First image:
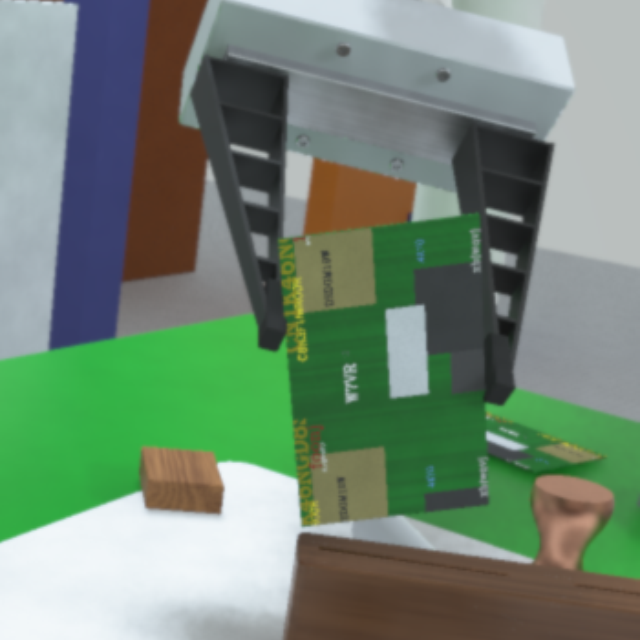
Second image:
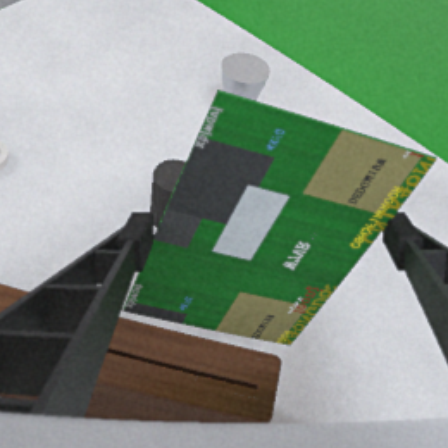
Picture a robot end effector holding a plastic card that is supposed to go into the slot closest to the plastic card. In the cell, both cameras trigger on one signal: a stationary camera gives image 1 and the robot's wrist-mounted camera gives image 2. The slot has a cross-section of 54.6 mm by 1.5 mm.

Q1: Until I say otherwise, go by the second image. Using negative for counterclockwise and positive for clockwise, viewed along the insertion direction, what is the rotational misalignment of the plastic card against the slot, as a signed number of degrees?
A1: -10.0°
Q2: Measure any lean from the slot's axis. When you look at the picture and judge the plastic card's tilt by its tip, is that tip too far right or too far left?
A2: The tip is too far left.
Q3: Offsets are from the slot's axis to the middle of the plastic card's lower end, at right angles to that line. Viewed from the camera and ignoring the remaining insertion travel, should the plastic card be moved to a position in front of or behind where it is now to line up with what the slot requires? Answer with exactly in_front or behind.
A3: in_front
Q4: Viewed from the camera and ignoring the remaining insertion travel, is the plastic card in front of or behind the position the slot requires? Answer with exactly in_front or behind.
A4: behind
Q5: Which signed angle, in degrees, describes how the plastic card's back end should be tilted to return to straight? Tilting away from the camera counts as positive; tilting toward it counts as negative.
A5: -3.7°
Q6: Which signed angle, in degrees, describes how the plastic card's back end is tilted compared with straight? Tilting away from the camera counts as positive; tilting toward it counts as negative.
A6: +3.7°
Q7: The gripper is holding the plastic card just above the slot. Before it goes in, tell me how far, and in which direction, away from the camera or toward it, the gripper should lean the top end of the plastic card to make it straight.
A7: 3.7 degrees, toward the camera
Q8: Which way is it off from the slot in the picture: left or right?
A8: Right
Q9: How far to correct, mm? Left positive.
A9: 8.5 mm
